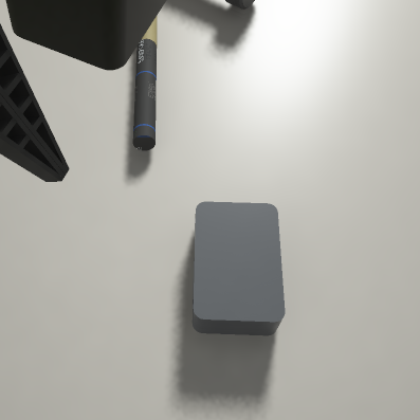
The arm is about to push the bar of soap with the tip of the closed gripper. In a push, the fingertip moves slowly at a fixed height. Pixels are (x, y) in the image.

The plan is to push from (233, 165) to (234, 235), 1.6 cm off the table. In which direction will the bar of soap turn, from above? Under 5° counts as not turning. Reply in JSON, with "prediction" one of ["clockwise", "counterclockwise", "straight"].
{"prediction": "straight"}
